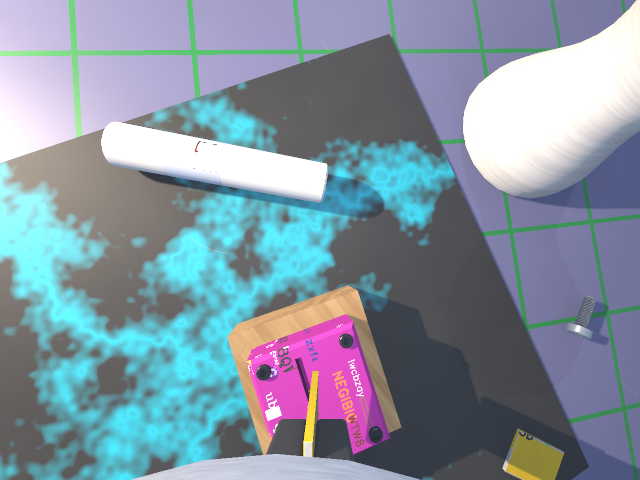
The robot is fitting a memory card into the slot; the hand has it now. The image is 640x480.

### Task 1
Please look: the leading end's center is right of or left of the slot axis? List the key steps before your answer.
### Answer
Leading end at [315, 404], slot at [307, 388]
Gap along the axis ≈ 12.2 mm
Pushed straight in, it lands at [313, 387]
Its miss has a component of 5.9 px right
Scale that way ≈ 2.57 px/mm
Offset = 5.9 / 2.57 = 2.3 mm
Answer: Right
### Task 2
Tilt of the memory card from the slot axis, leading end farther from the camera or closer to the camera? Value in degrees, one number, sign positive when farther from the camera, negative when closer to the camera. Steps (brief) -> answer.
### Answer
Leading end at [315, 404]
20 mm back along its center line: [311, 451]
If it were straight, that would be at [321, 445]
The difference has a component of 4.5 px farther from the camera
At about 3.8 px/mm, that's 4.5 / 3.8 = 1.2 mm
Its rear end leans asin(1.2 / 20) = 3° that way, so its leading end points closer to the camera
Answer: -3
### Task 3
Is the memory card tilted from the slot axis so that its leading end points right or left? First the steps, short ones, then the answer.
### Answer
Leading end at [315, 404]
20 mm back along its center line: [311, 451]
If it were straight, that would be at [321, 445]
The difference has a component of 10.7 px left
At about 3.7 px/mm, that's 10.7 / 3.7 = 2.9 mm
Its rear end leans asin(2.9 / 20) = 8° that way, so its leading end points right
Answer: Right
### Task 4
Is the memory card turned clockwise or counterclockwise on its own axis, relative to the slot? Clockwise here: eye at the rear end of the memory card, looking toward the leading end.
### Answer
Clockwise
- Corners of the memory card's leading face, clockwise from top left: [312, 370], [318, 370], [318, 439], [312, 439]
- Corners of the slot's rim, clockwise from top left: [294, 359], [300, 356], [319, 417], [313, 419]
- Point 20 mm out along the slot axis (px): [310, 418]
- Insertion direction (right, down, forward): [-0.14, 0.08, 0.99]
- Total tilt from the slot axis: 9 degrees
